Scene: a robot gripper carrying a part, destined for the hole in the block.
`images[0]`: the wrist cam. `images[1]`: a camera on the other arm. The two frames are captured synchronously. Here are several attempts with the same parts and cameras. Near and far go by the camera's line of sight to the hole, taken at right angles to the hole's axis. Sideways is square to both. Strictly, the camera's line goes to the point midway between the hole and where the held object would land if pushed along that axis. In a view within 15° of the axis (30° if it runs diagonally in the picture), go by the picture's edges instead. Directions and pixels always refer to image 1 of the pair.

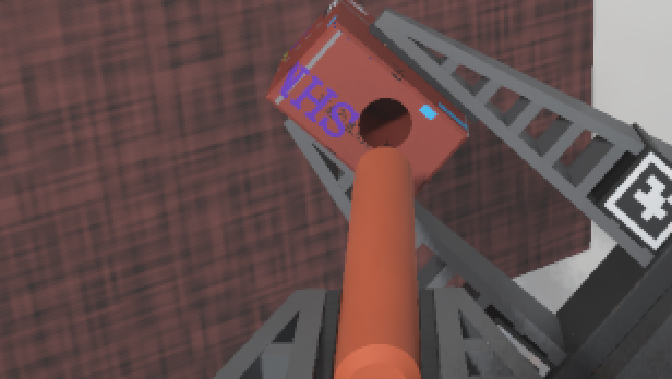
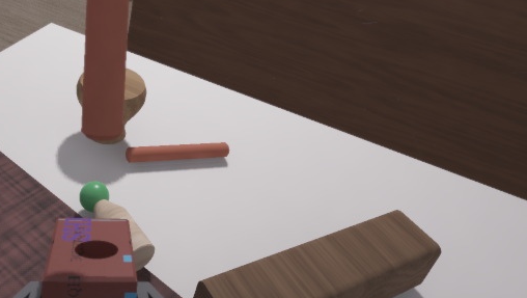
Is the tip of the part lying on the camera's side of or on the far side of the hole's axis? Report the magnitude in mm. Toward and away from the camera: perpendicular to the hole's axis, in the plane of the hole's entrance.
0.0 mm
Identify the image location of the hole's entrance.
[385, 124]
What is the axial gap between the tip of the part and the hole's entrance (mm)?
28.0

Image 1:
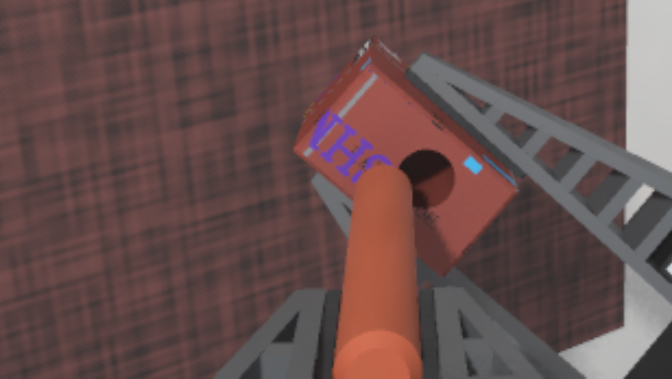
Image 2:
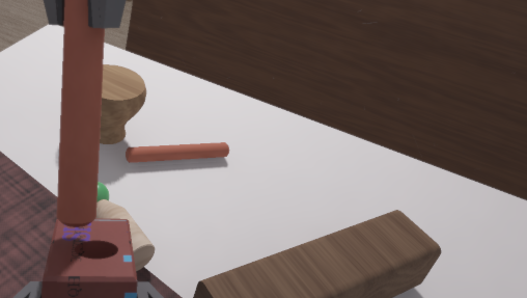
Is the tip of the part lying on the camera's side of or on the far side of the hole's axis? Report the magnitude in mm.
0.2 mm to the far side
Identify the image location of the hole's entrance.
[425, 178]
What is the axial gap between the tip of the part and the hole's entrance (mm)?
4.9

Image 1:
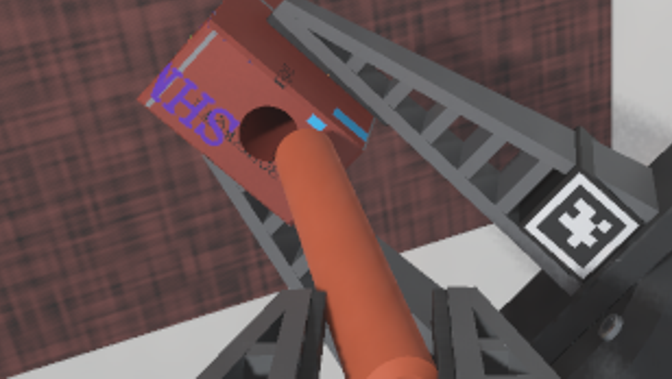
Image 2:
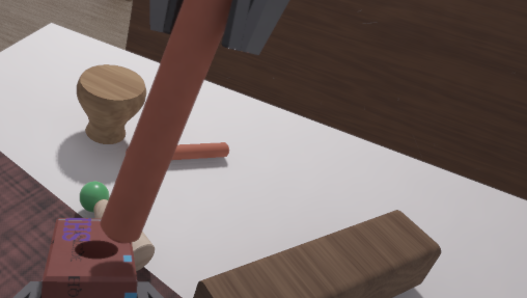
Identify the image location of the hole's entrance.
[268, 134]
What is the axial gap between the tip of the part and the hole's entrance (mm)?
6.6

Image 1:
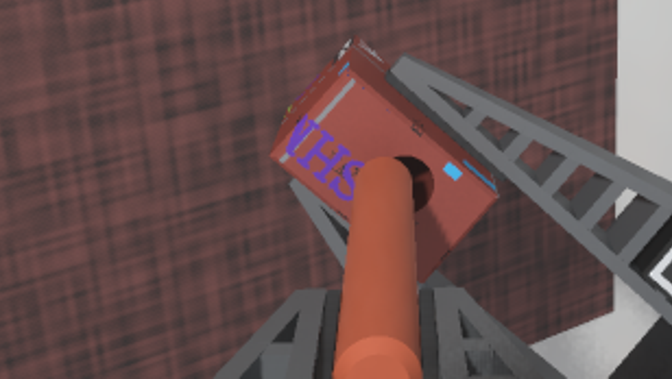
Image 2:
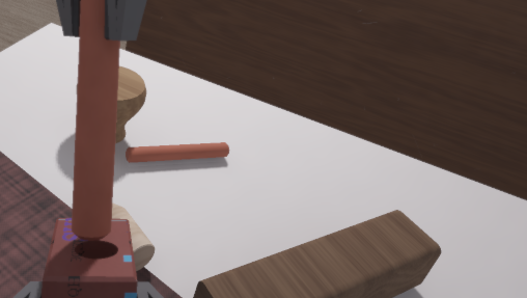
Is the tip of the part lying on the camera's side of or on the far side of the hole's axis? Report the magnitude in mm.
1.2 mm to the camera's side
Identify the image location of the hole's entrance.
[404, 185]
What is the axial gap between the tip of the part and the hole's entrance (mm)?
2.2

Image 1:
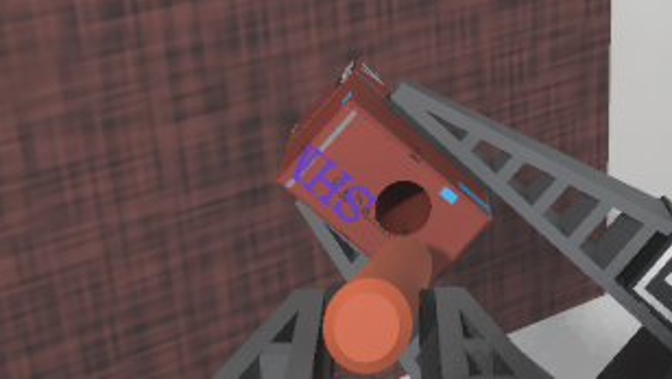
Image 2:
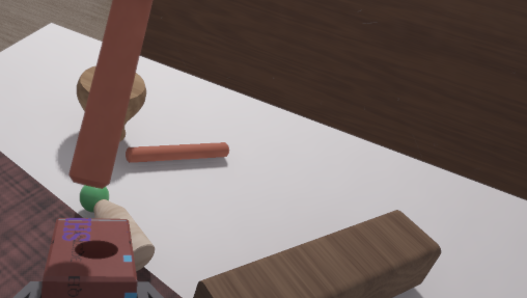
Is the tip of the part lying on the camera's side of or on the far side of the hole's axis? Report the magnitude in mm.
3.8 mm to the far side
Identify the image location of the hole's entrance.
[403, 208]
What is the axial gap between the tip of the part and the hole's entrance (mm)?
16.8

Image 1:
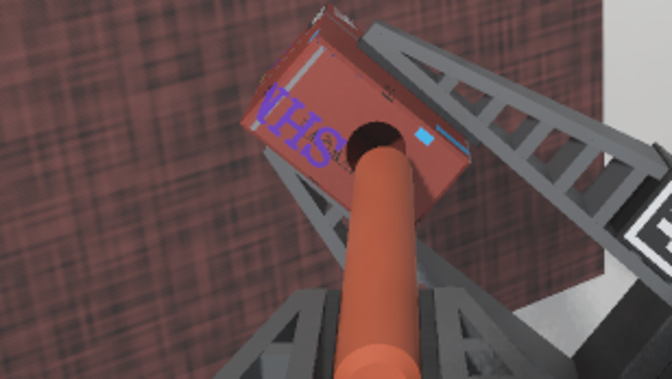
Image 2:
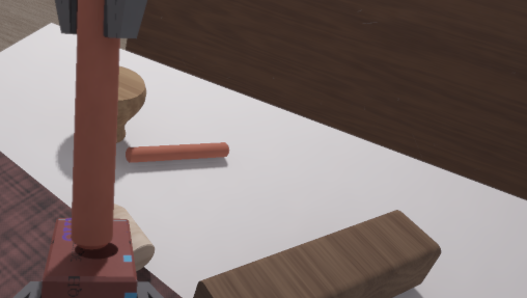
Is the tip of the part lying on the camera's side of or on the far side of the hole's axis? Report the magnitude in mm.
2.8 mm to the far side
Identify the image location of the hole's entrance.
[376, 151]
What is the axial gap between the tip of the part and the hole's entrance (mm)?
2.9
